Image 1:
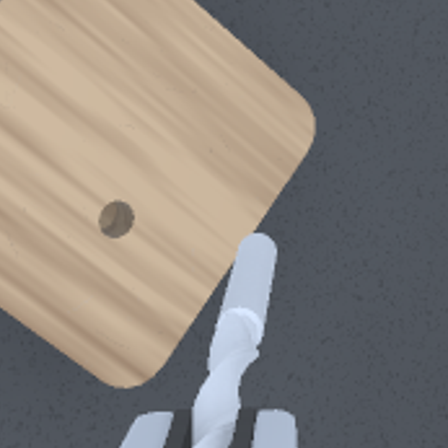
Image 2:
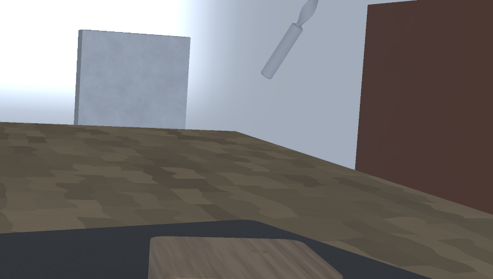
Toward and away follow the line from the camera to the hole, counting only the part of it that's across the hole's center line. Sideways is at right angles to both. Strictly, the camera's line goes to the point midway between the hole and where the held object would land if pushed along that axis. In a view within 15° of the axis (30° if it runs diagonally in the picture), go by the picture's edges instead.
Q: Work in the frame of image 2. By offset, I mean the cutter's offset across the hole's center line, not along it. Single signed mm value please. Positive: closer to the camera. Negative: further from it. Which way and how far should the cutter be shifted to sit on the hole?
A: -4.4

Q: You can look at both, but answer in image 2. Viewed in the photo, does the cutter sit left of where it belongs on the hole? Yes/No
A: Yes

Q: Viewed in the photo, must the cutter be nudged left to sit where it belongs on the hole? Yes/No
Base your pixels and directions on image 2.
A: No

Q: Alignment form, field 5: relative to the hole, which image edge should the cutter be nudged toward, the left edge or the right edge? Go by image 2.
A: Right edge

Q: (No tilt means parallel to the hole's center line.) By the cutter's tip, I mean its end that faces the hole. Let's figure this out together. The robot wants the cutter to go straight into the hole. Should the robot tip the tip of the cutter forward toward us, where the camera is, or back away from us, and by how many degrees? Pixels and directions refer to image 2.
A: Forward toward us, 9 degrees.

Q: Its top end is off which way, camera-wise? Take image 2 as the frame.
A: Toward the camera.

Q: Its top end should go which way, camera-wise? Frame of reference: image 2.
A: Away from the camera.

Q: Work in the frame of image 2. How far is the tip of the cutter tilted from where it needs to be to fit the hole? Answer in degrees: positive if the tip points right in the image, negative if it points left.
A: -29°
